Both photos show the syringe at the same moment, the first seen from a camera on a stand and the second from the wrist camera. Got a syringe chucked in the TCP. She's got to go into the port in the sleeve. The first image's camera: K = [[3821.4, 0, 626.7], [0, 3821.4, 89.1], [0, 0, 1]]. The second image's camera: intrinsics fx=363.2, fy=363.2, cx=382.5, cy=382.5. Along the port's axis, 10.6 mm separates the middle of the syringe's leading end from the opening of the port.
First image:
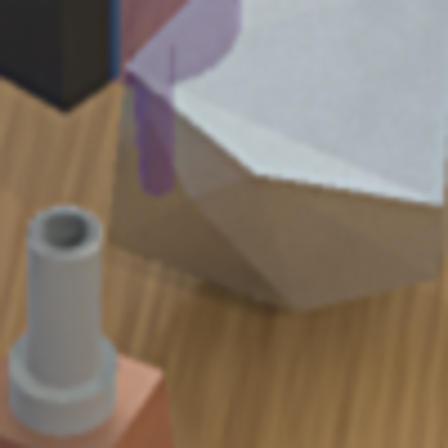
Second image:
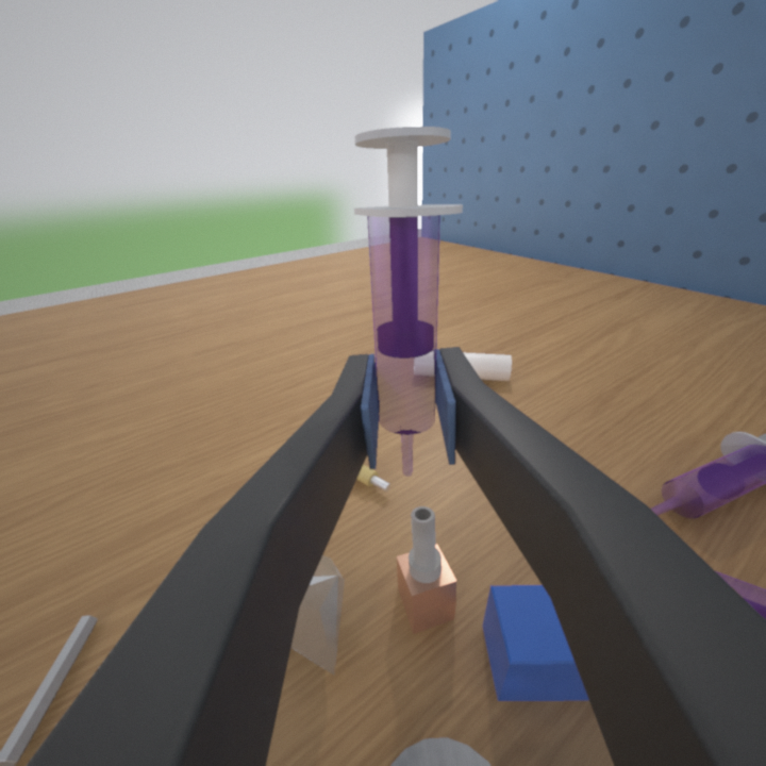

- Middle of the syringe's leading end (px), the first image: (156, 185)
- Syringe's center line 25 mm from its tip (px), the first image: (149, 12)
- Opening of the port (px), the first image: (65, 230)
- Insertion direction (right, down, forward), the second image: [0.08, 0.91, 0.41]
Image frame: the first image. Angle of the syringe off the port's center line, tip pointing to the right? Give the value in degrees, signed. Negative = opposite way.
3
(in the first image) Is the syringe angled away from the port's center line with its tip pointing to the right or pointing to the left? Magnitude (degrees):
Right, 3°
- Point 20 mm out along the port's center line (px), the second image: (420, 467)
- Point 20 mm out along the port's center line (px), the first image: (67, 97)
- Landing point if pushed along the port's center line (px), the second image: (409, 496)
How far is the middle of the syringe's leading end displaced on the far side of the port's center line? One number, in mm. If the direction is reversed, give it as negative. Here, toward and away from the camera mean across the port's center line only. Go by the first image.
-3
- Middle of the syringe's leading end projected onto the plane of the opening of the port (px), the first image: (154, 253)
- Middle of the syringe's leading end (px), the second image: (407, 473)
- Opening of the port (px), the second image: (422, 514)
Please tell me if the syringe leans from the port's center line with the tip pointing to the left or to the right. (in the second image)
Left
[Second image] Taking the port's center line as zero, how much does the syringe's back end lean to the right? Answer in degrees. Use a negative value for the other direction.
2
